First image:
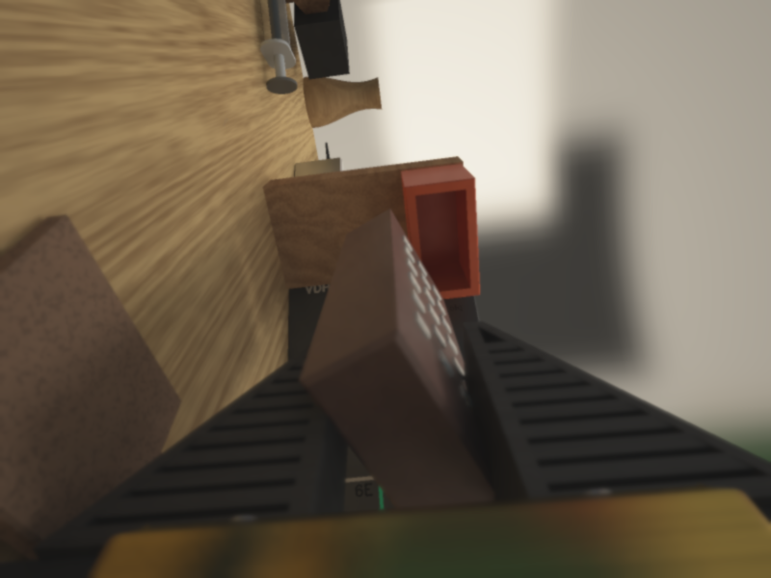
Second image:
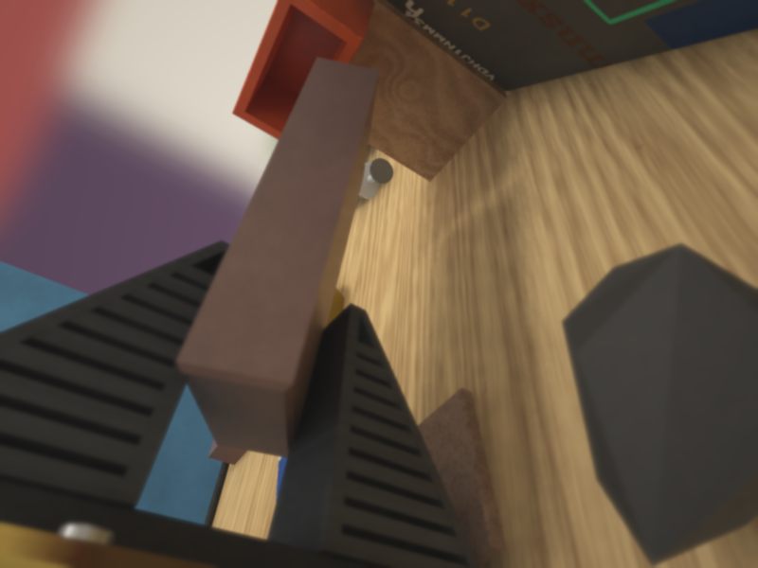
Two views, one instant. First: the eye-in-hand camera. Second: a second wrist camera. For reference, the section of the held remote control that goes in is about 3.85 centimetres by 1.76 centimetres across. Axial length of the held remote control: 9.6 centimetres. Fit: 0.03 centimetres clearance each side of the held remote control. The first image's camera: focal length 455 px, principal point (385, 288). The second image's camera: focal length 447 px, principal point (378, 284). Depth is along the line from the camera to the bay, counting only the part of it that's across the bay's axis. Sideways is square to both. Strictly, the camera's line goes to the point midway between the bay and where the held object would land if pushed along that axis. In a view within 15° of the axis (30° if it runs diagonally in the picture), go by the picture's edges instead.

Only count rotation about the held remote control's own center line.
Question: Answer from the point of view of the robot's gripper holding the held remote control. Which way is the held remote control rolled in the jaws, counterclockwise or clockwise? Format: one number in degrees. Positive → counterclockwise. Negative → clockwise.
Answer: 25
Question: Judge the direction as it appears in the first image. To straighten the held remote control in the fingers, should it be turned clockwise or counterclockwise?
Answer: Clockwise
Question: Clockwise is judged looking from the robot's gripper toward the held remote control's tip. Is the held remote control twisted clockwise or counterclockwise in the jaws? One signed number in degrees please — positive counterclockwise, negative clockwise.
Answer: 25
